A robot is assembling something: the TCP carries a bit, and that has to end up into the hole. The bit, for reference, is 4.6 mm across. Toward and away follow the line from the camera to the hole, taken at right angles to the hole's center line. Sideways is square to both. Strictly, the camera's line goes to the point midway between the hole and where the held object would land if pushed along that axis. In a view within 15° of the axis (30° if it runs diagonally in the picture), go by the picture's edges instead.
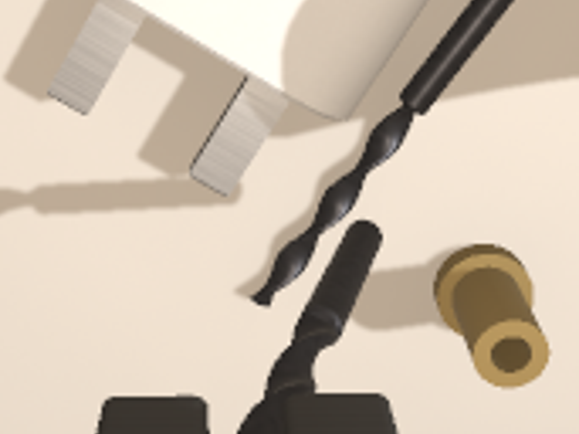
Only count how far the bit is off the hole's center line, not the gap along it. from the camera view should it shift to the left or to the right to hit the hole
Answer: to the right
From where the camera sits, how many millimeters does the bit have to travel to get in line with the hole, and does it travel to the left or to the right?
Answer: 12 mm, to the right
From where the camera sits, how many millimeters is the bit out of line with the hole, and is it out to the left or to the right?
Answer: 12 mm, to the left
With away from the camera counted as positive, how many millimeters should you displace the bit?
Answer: 24 mm
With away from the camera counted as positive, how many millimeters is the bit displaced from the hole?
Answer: -24 mm
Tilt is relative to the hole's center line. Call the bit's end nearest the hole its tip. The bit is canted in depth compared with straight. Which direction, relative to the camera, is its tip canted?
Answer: Away from the camera
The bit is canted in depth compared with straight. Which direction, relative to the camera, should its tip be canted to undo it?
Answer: Toward the camera
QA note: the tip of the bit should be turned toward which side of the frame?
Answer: Left
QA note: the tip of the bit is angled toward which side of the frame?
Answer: Right
